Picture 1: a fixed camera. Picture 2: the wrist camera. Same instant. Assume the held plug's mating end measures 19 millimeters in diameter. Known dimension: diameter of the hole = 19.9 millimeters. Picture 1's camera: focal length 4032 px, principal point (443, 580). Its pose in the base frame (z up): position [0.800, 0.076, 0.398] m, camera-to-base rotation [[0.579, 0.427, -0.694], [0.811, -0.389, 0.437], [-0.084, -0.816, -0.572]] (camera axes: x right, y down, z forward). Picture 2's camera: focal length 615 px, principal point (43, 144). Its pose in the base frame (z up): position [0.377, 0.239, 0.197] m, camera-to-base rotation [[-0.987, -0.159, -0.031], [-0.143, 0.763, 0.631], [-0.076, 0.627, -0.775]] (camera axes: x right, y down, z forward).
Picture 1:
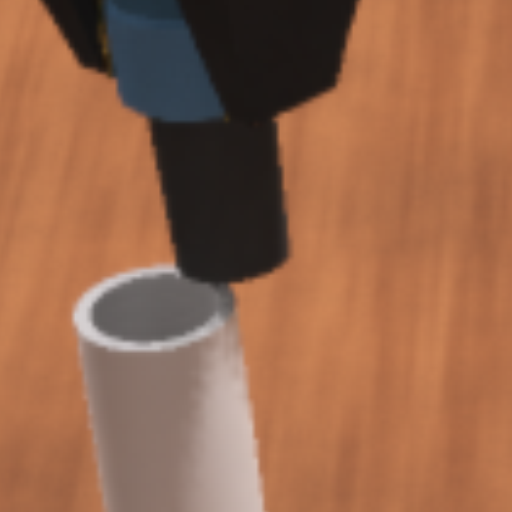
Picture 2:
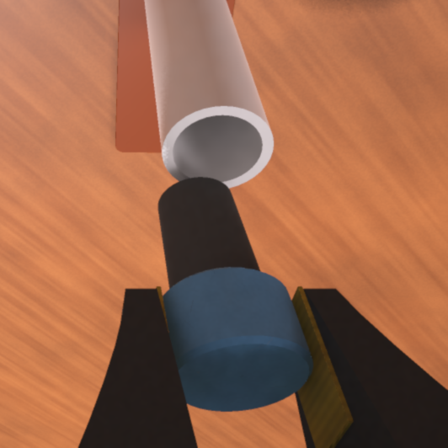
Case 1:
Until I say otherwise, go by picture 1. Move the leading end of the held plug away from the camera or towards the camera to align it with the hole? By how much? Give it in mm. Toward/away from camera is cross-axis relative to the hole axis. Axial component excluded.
5.4 mm towards
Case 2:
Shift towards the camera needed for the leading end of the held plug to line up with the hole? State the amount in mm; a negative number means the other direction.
+5.4
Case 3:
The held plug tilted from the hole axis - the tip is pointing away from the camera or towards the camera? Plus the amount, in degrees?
5° towards
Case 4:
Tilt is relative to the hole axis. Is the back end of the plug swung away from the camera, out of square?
Yes
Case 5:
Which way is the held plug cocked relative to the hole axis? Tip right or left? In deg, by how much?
1° right
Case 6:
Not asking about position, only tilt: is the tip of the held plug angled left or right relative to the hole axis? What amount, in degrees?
1° right
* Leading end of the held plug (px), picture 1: (233, 257)
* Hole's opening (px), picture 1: (155, 307)
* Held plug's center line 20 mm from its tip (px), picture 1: (215, 137)
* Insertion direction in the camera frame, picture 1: [0.08, 0.82, 0.57]
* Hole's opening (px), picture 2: (217, 150)
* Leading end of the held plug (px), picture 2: (194, 203)
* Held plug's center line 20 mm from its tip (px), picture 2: (212, 271)
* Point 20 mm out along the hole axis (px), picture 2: (231, 213)
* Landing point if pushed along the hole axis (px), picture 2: (193, 192)
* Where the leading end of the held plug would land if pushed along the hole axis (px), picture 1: (236, 278)
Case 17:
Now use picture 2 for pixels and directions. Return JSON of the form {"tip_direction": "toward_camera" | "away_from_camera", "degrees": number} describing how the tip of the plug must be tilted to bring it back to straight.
{"tip_direction": "away_from_camera", "degrees": 3}
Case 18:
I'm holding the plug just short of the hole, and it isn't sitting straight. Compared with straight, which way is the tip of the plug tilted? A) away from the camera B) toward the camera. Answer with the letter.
B
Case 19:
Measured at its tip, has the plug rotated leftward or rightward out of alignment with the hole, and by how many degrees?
Leftward, 4°
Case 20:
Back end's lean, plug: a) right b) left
a
